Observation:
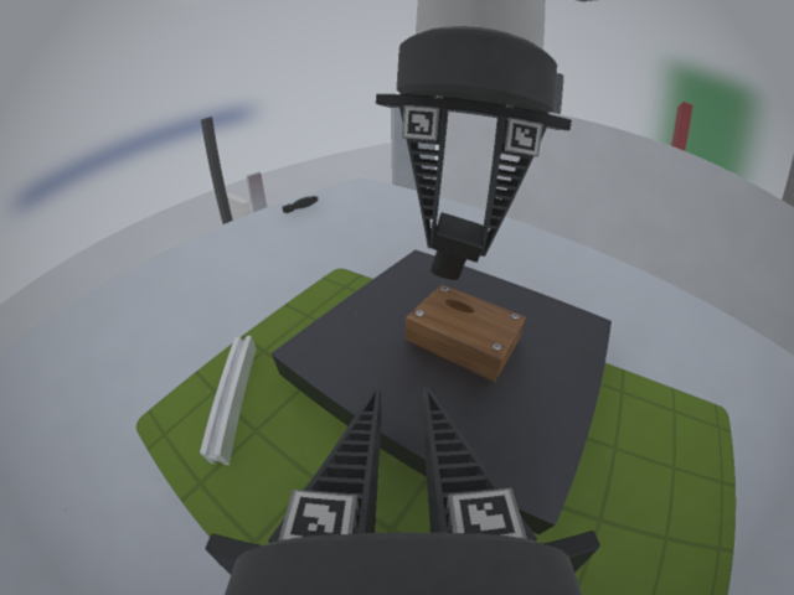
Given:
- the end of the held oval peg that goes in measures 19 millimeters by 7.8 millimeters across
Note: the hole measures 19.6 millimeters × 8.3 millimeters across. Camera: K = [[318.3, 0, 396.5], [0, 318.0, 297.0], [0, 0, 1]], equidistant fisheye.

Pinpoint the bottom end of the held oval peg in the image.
[444, 275]

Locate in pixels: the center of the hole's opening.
[459, 306]

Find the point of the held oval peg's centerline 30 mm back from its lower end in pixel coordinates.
[458, 236]

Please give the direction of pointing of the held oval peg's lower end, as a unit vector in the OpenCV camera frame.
[-0.18, 0.70, 0.69]

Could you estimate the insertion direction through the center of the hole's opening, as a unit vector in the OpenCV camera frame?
[0.01, 0.80, 0.60]

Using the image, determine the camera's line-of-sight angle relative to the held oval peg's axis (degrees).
52.9 degrees

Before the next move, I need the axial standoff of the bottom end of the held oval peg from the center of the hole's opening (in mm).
6.8 mm

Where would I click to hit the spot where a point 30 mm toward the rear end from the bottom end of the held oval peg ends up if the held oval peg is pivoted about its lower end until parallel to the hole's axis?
[447, 232]

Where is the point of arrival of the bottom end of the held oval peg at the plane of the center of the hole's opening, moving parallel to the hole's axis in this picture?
[443, 284]

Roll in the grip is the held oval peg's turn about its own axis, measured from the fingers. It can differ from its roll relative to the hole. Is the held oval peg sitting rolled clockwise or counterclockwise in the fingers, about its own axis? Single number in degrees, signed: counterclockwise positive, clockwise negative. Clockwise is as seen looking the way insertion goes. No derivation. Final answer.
-0.1

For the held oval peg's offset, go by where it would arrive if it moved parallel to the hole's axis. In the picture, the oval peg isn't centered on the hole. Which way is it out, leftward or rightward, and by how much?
Leftward, 11.1 mm

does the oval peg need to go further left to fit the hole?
no

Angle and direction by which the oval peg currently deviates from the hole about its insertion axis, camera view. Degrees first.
24.2° counterclockwise

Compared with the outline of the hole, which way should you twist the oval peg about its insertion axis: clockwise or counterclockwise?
Twist it clockwise.

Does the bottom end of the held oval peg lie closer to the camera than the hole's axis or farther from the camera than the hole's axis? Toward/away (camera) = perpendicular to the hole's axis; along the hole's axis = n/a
Farther

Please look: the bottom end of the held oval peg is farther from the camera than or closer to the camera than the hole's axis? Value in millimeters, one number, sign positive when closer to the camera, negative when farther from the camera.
-20.7

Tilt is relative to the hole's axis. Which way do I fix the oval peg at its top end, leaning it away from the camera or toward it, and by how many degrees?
Away from the camera, 5.3°

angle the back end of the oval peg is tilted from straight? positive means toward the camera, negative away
+5.3°

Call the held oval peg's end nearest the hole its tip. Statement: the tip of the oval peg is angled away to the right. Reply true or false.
false

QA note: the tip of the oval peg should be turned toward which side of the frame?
Right
